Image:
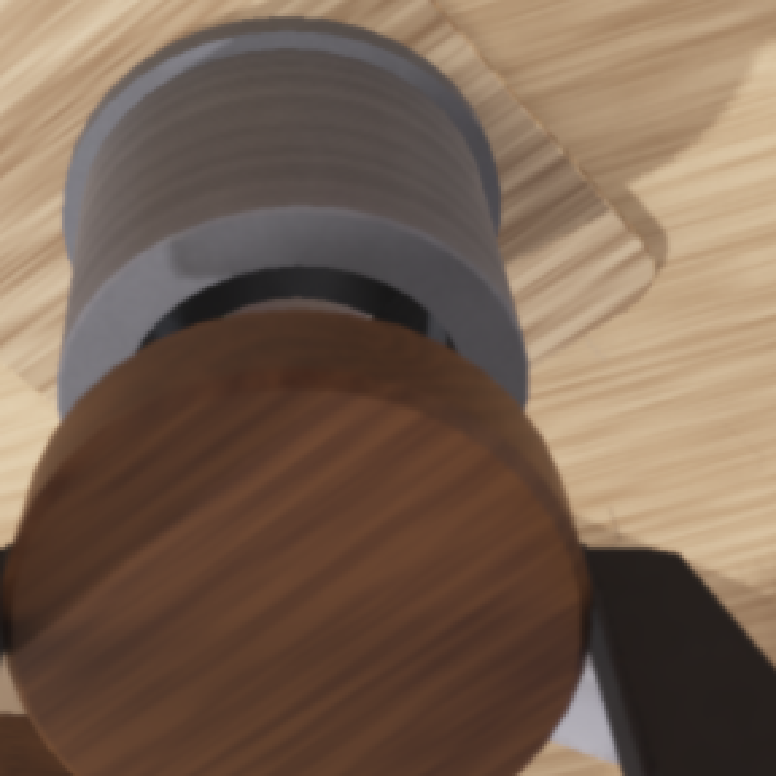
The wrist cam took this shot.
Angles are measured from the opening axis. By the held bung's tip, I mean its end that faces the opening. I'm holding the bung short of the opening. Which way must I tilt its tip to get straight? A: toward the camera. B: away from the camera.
A

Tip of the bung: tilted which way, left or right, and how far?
2° to the right

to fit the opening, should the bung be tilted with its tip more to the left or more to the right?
left

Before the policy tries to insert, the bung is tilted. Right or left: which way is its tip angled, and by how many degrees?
Right, 2 degrees
